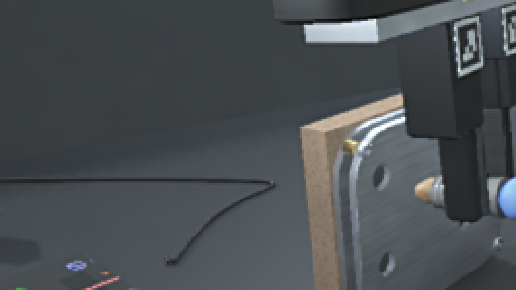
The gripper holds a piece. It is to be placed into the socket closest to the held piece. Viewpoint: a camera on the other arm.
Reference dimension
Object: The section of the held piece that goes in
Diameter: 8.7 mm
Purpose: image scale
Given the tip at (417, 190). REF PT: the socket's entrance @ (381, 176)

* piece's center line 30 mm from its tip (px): (498, 197)
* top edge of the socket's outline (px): (384, 164)
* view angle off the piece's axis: 58°
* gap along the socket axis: 23.2 mm
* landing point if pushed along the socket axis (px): (366, 177)
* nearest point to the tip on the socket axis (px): (432, 188)
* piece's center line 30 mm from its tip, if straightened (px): (491, 208)

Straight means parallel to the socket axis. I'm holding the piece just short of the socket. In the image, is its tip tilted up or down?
Down

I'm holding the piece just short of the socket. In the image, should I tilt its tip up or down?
Up

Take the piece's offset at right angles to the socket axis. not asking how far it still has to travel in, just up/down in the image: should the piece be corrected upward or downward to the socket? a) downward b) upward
b

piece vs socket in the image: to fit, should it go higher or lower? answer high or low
high

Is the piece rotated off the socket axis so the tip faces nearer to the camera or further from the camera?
nearer

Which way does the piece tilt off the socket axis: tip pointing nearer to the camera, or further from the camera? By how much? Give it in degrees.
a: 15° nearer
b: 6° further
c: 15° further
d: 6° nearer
d

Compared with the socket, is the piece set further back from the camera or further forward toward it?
Further forward

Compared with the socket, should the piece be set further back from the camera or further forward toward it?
Further back
